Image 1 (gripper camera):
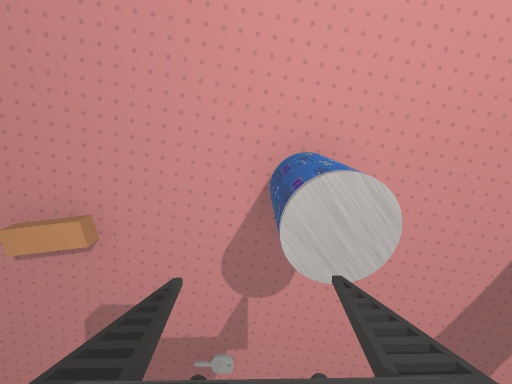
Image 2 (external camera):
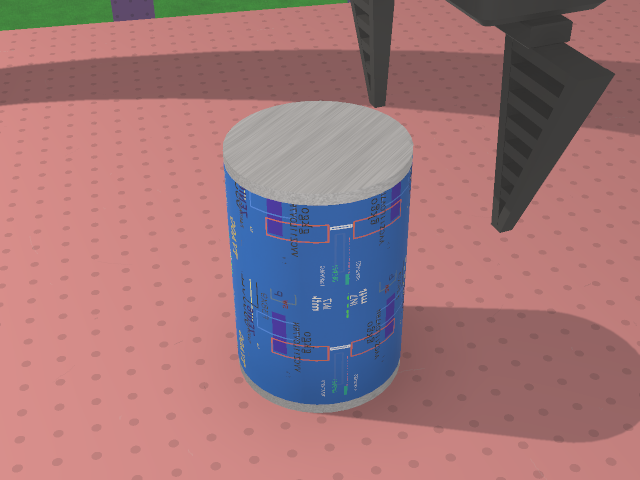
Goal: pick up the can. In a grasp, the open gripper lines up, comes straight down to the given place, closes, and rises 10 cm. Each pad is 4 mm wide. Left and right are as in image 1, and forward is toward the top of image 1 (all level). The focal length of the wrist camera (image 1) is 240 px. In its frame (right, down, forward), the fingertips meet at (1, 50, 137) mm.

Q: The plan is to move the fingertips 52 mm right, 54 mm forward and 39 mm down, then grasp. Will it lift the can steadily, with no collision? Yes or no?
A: No

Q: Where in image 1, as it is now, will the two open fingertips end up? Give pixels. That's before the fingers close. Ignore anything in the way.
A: (270, 174) and (398, 172)

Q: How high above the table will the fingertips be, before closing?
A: 86 mm

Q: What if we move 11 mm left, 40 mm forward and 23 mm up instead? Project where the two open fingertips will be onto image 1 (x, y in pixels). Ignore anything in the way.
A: (134, 232) and (330, 229)

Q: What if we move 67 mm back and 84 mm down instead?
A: (212, 287) and (299, 286)
